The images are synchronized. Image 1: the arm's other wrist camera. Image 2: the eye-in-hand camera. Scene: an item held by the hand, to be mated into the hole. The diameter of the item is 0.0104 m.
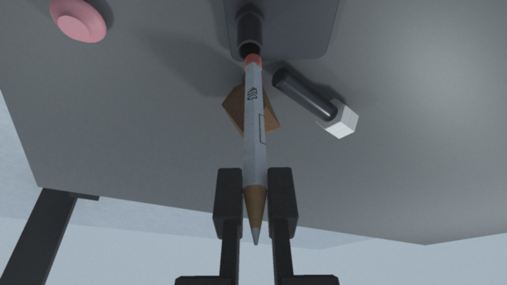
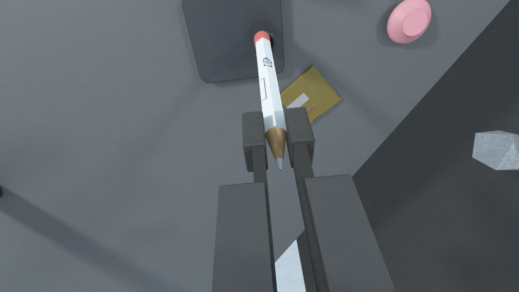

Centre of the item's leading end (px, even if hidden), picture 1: [253, 60]
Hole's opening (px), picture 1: [249, 52]
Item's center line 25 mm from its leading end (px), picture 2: [264, 54]
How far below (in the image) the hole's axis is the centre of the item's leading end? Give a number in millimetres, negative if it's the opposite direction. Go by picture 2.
-5
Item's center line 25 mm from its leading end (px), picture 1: [253, 81]
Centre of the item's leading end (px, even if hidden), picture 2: [261, 38]
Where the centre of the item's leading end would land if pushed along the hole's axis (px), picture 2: [261, 37]
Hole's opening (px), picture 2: [264, 44]
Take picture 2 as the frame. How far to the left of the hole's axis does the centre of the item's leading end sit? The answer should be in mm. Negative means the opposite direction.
2
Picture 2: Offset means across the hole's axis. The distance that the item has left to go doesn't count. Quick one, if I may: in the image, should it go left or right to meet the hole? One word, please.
right
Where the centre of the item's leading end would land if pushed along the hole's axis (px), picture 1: [253, 58]
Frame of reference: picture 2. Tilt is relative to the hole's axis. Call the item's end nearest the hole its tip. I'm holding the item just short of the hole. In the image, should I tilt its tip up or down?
Down
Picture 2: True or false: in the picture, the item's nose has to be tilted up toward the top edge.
False
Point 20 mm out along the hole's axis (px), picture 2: [266, 51]
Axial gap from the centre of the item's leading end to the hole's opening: 2 mm
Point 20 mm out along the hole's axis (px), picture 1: [249, 74]
